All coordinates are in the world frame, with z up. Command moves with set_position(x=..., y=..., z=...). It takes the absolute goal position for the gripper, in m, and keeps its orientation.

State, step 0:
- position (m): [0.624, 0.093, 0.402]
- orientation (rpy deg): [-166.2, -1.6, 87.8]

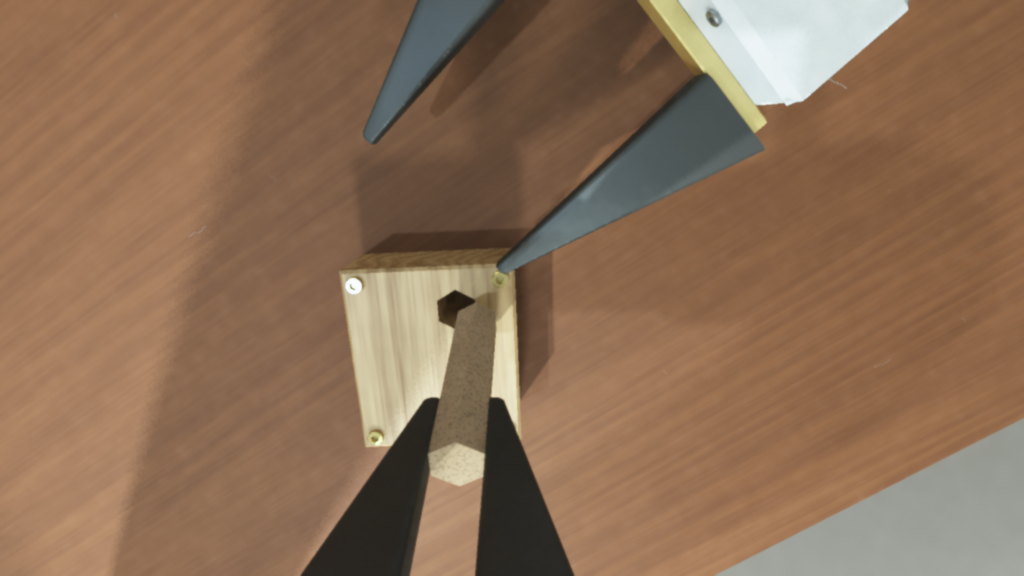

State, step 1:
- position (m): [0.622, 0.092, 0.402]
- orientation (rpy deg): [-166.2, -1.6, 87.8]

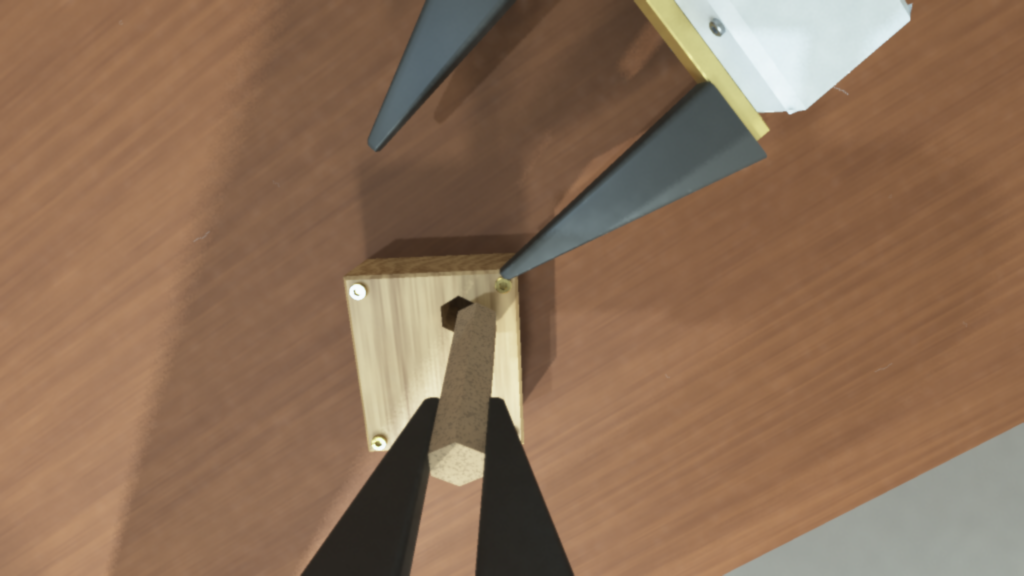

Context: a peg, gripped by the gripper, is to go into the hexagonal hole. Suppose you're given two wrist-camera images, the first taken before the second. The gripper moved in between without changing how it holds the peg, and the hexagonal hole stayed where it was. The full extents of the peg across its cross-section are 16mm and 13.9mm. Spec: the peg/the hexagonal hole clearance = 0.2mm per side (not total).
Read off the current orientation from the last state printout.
[-166.2, -1.6, 87.8]
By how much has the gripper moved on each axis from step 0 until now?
[-0.002, -0.001, 0.000]
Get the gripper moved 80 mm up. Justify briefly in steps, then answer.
Now at [0.622, 0.092, 0.402]
Move by [0.000, 0.000, 0.080]
x: 0.622 + 0.000 = 0.622
y: 0.092 + 0.000 = 0.092
z: 0.402 + 0.080 = 0.482
Answer: set_position(x=0.622, y=0.092, z=0.482)
